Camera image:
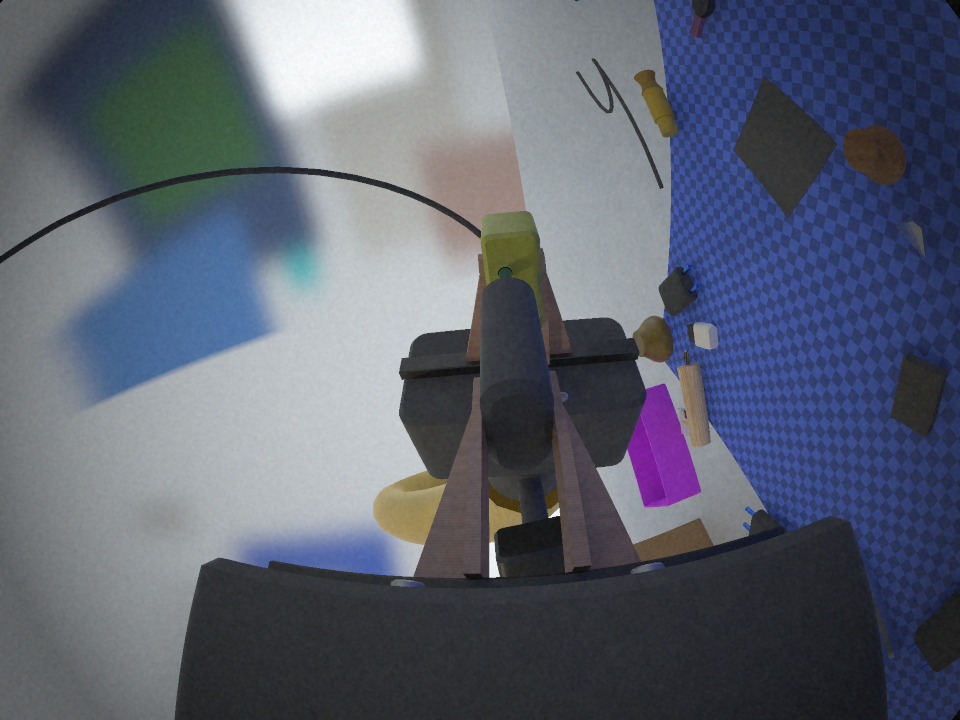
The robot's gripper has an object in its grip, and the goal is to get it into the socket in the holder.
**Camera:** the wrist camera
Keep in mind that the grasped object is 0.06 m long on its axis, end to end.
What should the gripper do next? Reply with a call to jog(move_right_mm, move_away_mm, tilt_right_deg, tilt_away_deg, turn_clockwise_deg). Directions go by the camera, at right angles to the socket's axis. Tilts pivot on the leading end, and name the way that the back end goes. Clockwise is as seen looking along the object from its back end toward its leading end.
jog(0.0, 0.2, 0, 0, 0)

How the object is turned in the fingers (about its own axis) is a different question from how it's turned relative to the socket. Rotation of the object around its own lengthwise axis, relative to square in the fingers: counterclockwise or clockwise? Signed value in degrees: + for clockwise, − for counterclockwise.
0

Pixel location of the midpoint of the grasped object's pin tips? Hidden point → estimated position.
[507, 295]

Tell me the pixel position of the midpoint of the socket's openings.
[507, 296]

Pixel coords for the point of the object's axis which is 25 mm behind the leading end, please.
[511, 341]

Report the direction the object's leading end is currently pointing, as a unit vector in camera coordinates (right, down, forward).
[0.02, -0.70, 0.72]

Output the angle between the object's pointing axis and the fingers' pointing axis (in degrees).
2

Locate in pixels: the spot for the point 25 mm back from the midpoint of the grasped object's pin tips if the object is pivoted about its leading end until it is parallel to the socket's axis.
[511, 341]

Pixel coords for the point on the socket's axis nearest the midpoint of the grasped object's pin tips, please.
[507, 296]

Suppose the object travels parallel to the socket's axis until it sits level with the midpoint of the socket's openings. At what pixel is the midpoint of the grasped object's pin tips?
[507, 295]
